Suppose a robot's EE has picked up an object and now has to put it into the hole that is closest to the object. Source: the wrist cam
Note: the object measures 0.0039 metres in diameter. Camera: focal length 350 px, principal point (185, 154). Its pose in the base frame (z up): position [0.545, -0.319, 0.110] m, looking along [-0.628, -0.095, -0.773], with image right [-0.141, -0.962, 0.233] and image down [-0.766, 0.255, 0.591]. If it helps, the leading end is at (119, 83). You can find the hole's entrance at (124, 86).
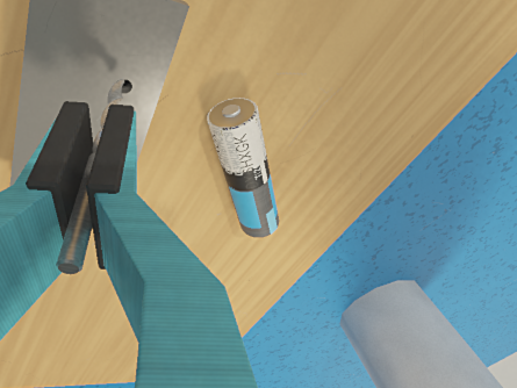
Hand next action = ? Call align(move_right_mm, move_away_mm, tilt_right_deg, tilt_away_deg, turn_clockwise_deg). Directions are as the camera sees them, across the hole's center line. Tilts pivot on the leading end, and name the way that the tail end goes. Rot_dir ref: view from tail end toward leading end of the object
align(1.2, 3.4, 13, -3, 0)
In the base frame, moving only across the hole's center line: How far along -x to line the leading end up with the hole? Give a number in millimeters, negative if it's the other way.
3
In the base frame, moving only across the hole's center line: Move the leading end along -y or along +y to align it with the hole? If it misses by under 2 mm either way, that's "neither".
neither
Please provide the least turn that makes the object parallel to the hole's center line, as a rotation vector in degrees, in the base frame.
[13, 2, 0]
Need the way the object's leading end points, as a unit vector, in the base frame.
[0.03, -0.23, -0.97]
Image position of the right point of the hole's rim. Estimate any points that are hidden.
(132, 85)
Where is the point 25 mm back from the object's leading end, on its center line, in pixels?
(103, 143)
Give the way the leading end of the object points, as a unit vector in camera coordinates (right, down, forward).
[-0.01, -0.65, 0.76]
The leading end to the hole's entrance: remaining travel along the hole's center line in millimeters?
5 mm
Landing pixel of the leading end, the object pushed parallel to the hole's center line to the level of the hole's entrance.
(117, 76)
